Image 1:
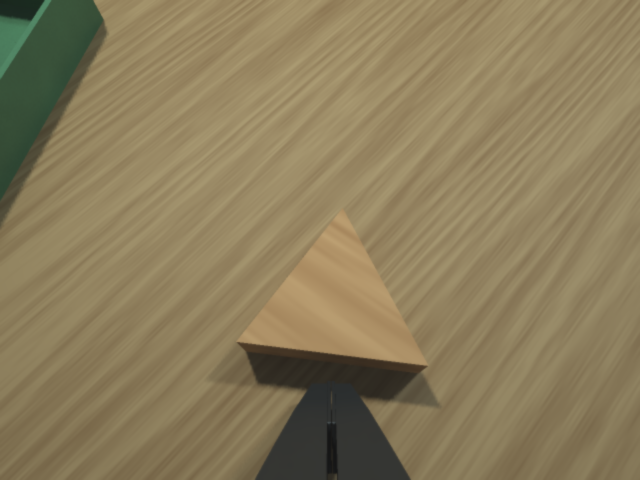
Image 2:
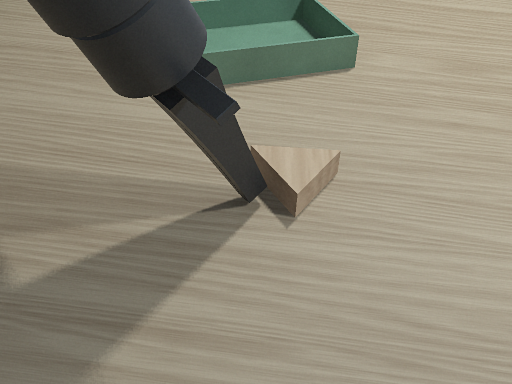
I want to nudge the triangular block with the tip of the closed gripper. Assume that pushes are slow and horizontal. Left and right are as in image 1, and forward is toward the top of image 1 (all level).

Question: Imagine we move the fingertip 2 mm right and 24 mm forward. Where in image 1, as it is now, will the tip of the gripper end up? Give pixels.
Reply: [335, 331]

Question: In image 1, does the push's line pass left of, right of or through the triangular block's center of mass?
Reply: Through it

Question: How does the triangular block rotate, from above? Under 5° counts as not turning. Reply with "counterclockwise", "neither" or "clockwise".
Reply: neither
